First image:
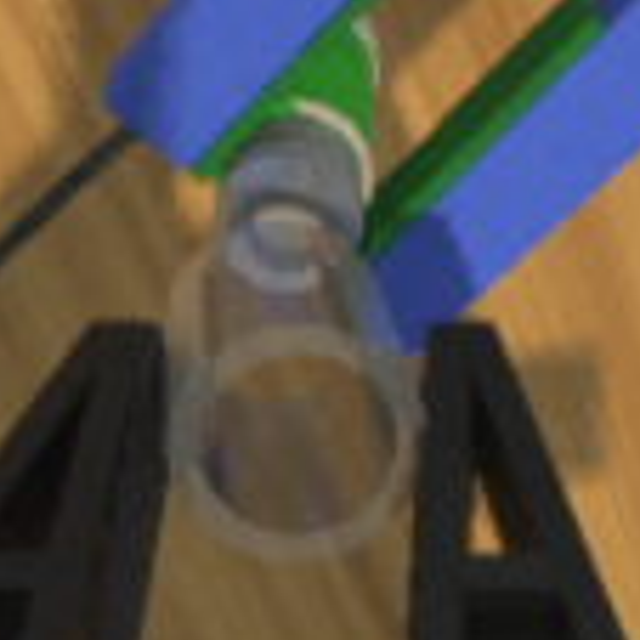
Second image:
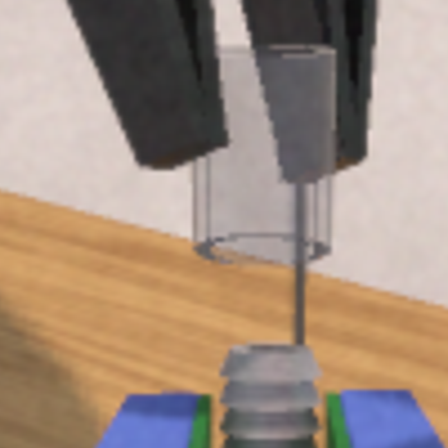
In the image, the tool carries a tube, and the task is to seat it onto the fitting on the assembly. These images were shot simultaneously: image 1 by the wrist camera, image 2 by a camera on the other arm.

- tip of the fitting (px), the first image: (286, 239)
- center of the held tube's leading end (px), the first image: (276, 323)
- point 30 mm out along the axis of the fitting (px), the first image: (267, 406)
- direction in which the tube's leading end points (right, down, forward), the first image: [-0.19, -0.38, 0.91]
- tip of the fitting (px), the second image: (270, 348)
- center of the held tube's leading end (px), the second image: (262, 249)
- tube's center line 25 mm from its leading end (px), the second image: (263, 55)
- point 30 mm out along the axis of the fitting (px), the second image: (271, 116)
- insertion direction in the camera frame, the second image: [0.00, 1.00, 0.08]
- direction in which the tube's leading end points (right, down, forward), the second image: [0.00, 0.97, 0.25]
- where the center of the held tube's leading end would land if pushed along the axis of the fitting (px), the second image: (261, 346)
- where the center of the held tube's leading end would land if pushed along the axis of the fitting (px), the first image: (283, 258)
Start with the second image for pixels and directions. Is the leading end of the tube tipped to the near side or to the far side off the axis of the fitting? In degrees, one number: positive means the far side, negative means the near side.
10
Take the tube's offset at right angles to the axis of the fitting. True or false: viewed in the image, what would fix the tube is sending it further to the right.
True
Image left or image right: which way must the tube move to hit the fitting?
Image right
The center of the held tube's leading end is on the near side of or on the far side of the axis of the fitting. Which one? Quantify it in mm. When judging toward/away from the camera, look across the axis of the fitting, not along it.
far side, 1.6 mm
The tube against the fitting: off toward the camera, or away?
away
